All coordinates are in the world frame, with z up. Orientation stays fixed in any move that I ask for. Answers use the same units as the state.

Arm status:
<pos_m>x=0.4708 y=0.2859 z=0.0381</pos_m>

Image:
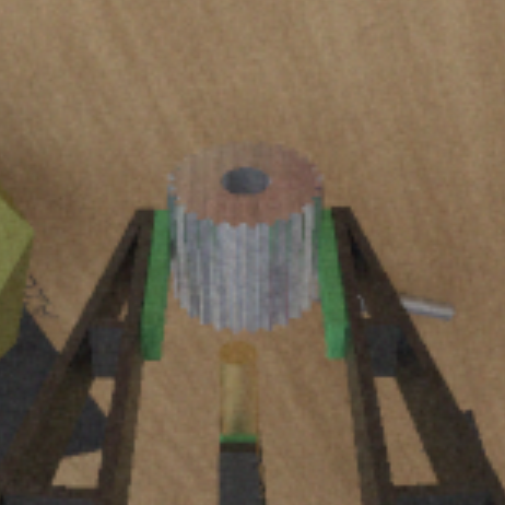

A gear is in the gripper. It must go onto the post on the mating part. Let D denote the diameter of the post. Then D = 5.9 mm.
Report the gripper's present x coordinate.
0.4708

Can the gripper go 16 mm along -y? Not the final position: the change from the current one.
x=0.0000 y=-0.0160 z=0.0000
